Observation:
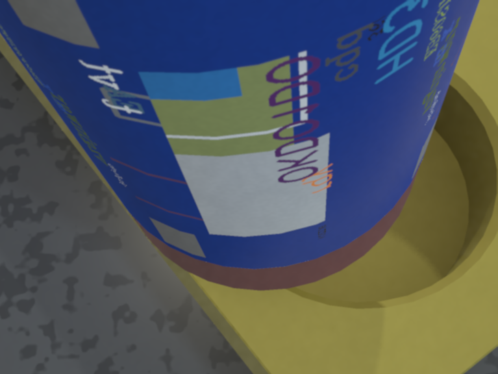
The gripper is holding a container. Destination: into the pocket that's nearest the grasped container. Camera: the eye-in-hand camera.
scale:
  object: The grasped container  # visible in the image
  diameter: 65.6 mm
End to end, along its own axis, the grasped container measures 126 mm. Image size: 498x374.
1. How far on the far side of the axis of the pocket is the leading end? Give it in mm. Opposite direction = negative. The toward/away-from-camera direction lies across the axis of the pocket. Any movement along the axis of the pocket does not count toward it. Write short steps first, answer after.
Leading end at (263, 152), pocket at (354, 163)
Gap along the axis ≈ 10.3 mm
Pushed straight in, it lands at (261, 171)
Its miss has a component of 29.8 px to the near side
Scale that way ≈ 3.8 px/mm
Offset = 29.8 / 3.8 = 7.8 mm
Answer: -7.8
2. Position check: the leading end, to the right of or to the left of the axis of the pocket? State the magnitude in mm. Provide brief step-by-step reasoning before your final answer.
Leading end at (263, 152), pocket at (354, 163)
Gap along the axis ≈ 10.3 mm
Pushed straight in, it lands at (261, 171)
Its miss has a component of 87.2 px left
Scale that way ≈ 4.22 px/mm
Offset = 87.2 / 4.22 = 20.7 mm
Answer: Left, 20.7 mm
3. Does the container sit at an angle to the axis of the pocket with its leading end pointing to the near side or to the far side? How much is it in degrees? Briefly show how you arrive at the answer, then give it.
Leading end at (263, 152)
50 mm back along its center line: (243, 16)
If it were straight, that would be at (281, 10)
The difference has a component of 11.9 px to the near side
At about 5.45 px/mm, that's 11.9 / 5.45 = 2.2 mm
Its tail end leans asin(2.2 / 50) = 3° that way, so its leading end points to the far side
Answer: Far side, 3°
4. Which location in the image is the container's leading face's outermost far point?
(297, 36)
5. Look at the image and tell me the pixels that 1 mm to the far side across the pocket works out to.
3.8
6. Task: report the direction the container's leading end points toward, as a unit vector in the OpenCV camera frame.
[0.20, 0.30, 0.93]
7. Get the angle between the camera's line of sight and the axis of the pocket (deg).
27°
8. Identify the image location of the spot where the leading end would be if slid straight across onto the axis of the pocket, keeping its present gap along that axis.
(362, 143)
